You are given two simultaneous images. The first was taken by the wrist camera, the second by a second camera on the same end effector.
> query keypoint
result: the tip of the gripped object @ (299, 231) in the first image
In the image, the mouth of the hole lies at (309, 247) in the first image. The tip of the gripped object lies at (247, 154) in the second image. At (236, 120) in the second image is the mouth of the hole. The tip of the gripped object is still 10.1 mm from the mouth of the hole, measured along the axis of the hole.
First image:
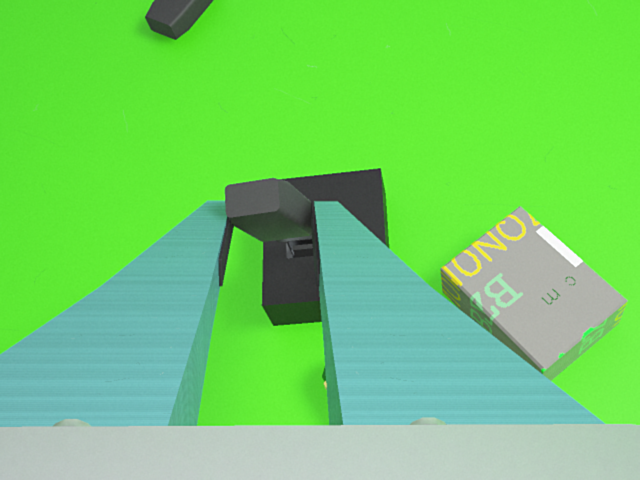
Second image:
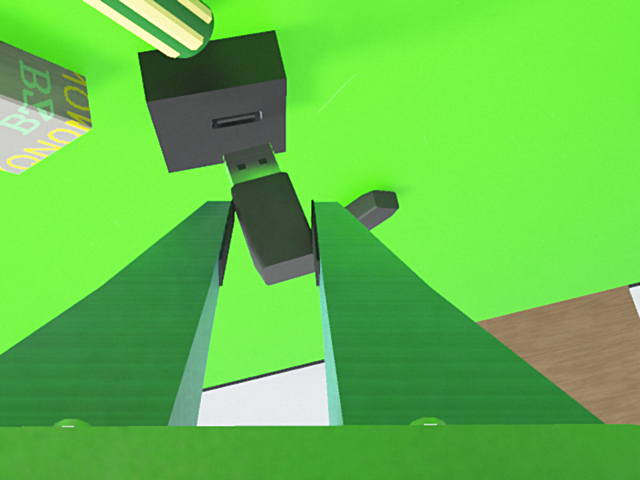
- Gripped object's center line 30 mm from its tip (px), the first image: (262, 204)
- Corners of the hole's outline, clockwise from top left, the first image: (286, 241), (332, 237), (333, 254), (286, 258)
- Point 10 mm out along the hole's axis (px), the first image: (302, 229)
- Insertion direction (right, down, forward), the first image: [0.17, 0.48, 0.86]
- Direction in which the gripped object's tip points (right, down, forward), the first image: [0.25, 0.18, 0.95]
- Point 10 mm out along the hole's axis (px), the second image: (244, 155)
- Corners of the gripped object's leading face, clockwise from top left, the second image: (222, 154), (269, 141), (271, 154), (224, 166)
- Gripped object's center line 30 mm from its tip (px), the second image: (281, 246)
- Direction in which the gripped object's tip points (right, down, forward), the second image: [-0.31, -0.75, 0.58]
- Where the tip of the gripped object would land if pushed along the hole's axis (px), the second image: (239, 118)
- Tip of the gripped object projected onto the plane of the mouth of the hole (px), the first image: (306, 249)
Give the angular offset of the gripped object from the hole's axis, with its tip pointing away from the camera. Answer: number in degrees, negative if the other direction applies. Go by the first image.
15
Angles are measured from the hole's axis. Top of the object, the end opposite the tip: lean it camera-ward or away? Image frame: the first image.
Away
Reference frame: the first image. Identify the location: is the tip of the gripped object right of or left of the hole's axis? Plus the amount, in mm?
Left, 0.9 mm
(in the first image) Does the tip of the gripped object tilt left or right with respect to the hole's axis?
Right
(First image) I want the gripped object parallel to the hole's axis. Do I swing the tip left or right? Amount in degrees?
Left, 11°
